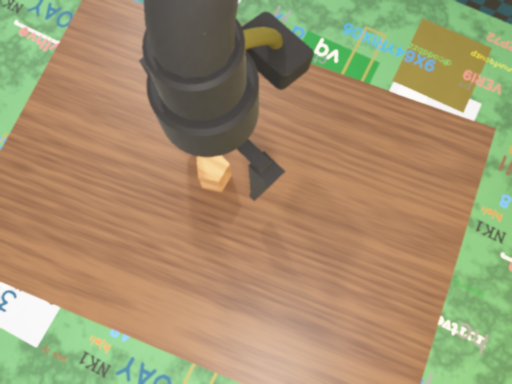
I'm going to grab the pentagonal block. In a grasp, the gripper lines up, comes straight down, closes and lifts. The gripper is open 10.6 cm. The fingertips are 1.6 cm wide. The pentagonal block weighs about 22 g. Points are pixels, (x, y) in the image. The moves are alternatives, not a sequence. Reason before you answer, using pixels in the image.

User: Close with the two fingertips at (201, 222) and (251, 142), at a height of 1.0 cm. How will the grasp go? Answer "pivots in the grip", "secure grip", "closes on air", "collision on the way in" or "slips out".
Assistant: Way in: clear.
The fingers overlap it by 3.3 cm from their tips.
Width at the pads: 2.5 cm
Once gripped, the pads press on it about 20° from head-on.
Weight: about 22 g
Center of mass: (213, 171), 1.4 cm horizontally from the middle of where it's gripped
The pads can hold that.
Answer: secure grip

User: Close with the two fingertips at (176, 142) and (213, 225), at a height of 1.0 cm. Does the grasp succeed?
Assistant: Way in: clear.
The fingers overlap it by 3.4 cm from their tips.
They only catch its edge, so the first finger pushes it aside.
Answer: No.
